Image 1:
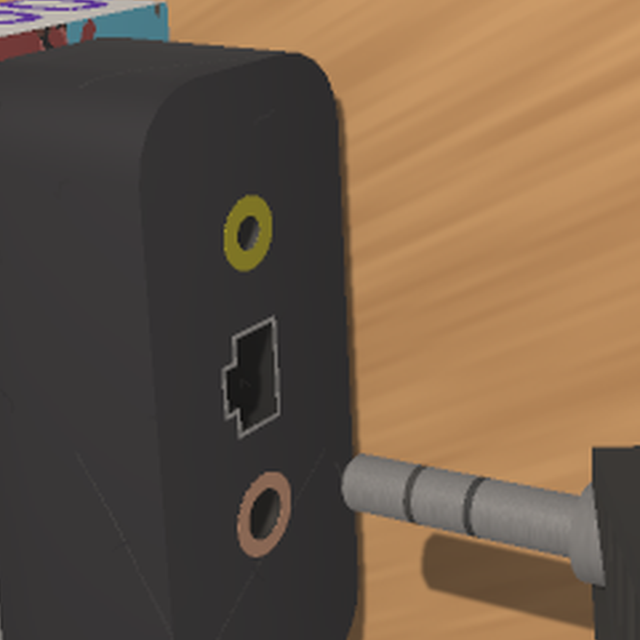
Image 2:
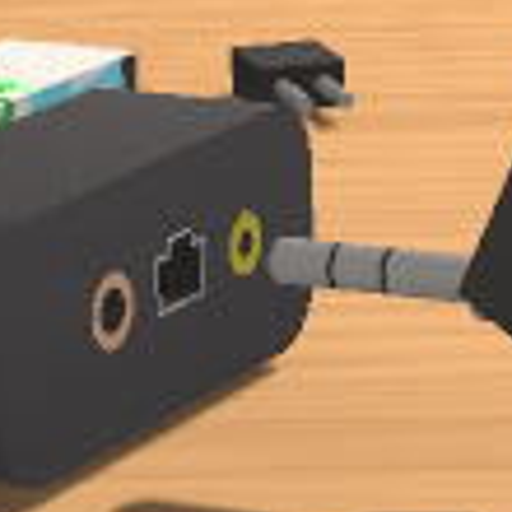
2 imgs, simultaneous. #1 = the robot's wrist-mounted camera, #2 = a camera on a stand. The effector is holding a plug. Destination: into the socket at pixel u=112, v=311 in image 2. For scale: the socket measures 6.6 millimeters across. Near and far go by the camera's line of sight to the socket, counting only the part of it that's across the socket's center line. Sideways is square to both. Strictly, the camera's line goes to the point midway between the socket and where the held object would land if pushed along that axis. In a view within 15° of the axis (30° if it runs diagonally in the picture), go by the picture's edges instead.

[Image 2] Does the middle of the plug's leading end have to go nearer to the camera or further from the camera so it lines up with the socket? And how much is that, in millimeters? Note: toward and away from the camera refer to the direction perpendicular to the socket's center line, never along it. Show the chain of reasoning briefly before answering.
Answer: Image 2: tip at (275, 259), socket at (112, 311)
Image 1: tip at (352, 480), socket at (264, 514)
Let g be the gap along the axis, d the offset away from image 2's camera, and s the offset downward in image 2
s ≈ -9.8 mm
In image 2 it looks 20.8 mm out along the axis: 0.86 g + 0.5 d + 0.01 s = 20.8
In image 1 it looks -6.4 mm across the axis (down is positive): -0.96 d - 0.27 s = -6.4
Solving: g = 18.8 mm, d = 9.4 mm
=> 9.4 mm nearer

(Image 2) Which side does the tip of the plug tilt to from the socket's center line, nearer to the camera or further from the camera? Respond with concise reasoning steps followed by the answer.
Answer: If it were straight, the plug would be seen about 62° from end-on
It's seen about 66° from end-on
Its back end leans 66 - 62 = 4° further from the camera, so its tip points nearer to the camera
=> Nearer

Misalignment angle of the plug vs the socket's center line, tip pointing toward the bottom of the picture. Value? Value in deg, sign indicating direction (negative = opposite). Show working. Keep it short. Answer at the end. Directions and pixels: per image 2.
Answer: Tip at (275, 259)
20 mm back along its center line: (412, 273)
If it were straight, that would be at (407, 275)
The difference has a component of 2.3 px toward the top of the picture
At about 7.55 px/mm, that's 2.3 / 7.55 = 0.3 mm
Its back end leans asin(0.3 / 20) = 1° that way, so its tip points toward the bottom of the picture
=> +1

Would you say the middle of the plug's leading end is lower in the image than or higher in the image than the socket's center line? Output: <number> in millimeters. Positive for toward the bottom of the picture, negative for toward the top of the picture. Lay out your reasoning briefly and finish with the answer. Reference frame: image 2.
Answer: Tip at (275, 259), socket at (112, 311)
Gap along the axis ≈ 18.6 mm
Pushed straight in, it lands at (156, 244)
Its miss has a component of 71.8 px toward the top of the picture
Scale that way ≈ 7.32 px/mm
Offset = 71.8 / 7.32 = 9.8 mm
=> -9.8
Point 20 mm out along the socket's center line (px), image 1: (397, 556)
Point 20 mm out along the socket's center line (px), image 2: (241, 328)
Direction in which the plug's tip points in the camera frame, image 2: [-0.88, -0.10, 0.46]
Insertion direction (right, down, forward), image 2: [-0.85, -0.11, 0.52]
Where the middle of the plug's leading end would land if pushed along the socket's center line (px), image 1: (227, 444)
